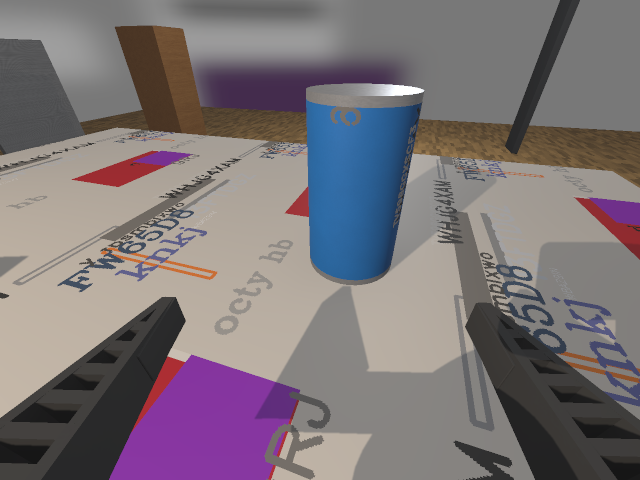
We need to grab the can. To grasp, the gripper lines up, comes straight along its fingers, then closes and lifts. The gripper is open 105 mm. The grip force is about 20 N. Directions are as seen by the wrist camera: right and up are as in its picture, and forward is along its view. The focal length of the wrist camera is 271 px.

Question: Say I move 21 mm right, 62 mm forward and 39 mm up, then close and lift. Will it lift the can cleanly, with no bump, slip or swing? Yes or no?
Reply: No
